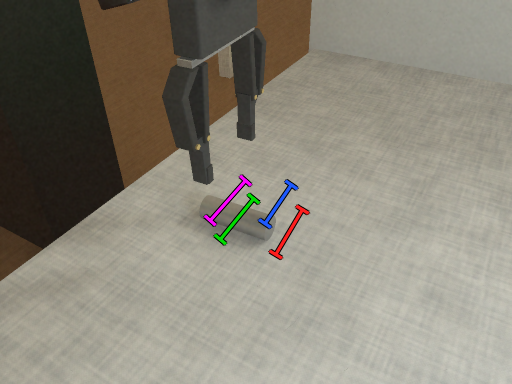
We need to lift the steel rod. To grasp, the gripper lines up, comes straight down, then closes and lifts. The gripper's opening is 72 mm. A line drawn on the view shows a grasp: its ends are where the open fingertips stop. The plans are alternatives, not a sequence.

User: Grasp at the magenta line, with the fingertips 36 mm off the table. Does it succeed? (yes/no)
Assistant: no

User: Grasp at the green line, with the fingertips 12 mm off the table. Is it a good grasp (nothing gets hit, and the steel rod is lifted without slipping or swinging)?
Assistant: Yes.

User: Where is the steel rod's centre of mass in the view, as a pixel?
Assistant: (237, 217)
